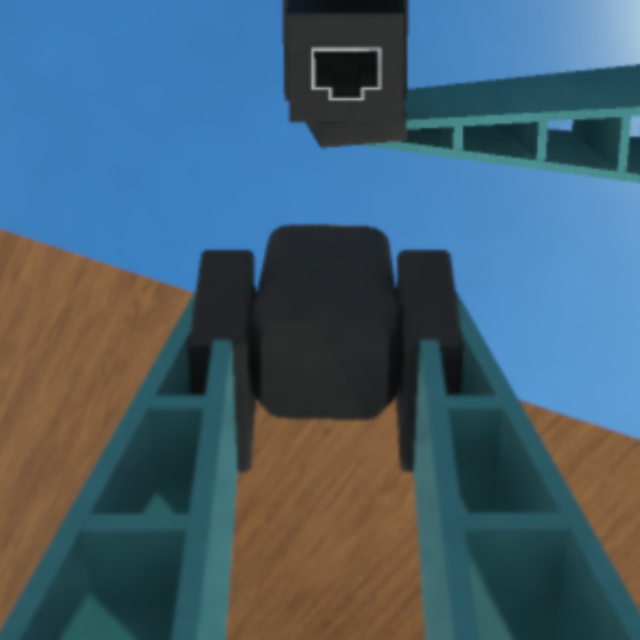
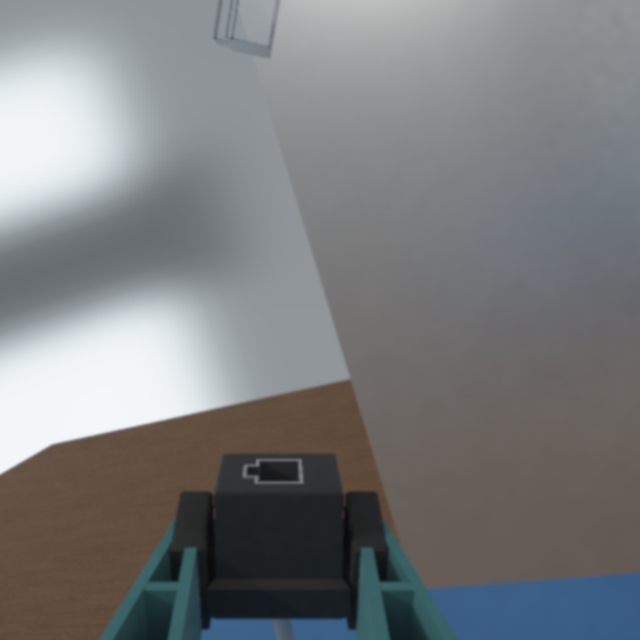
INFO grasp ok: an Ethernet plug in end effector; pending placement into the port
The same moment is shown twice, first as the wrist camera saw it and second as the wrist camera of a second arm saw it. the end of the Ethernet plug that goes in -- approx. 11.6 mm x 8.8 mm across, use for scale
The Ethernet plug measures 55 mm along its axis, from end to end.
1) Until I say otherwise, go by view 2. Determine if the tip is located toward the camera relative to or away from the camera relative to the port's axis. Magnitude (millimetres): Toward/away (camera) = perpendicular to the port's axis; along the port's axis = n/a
Away, 3.2 mm

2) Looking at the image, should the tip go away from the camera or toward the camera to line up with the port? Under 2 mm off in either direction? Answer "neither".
Toward

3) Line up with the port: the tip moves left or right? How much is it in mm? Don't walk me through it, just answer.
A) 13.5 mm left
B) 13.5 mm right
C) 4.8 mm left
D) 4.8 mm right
D

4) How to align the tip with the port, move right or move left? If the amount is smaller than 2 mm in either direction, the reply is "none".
Right

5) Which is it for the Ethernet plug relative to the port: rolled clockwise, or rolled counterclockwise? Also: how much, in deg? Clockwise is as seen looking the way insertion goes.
Clockwise, 2°

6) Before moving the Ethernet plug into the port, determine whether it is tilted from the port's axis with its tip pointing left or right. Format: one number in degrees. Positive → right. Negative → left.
-11

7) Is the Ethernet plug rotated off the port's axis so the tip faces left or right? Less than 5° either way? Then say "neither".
Left

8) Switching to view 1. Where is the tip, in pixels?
(329, 245)

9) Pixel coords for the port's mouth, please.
(346, 69)

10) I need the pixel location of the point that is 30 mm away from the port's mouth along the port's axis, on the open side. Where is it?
(347, 122)

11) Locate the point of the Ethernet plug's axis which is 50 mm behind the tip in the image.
(325, 356)

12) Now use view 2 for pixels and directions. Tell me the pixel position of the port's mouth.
(278, 471)

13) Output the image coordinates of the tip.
(248, 49)

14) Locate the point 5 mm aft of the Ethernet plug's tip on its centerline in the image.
(254, 14)

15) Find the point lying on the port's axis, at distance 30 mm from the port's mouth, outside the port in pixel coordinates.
(278, 304)

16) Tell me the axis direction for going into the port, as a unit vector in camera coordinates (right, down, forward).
[0.00, 0.95, 0.32]

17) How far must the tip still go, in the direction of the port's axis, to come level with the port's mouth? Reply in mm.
69.6 mm

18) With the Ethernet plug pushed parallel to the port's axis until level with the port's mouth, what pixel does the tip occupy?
(252, 465)

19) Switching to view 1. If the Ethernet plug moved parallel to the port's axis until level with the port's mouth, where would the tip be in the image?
(330, 92)
